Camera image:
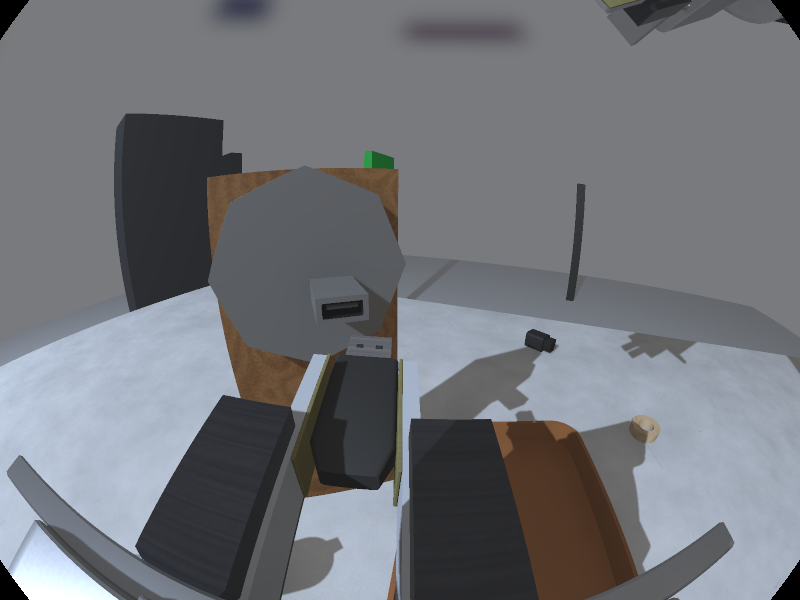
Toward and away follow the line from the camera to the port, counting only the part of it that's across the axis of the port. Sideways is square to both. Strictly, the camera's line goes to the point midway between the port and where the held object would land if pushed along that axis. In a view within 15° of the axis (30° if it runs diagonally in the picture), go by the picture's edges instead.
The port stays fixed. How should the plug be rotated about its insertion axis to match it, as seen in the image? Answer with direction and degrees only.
counterclockwise 2 degrees

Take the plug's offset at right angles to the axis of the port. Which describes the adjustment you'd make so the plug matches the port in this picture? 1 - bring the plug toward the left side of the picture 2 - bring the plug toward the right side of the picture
1

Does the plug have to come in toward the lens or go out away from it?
in

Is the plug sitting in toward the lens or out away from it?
out

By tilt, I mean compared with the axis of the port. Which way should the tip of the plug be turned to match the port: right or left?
Left
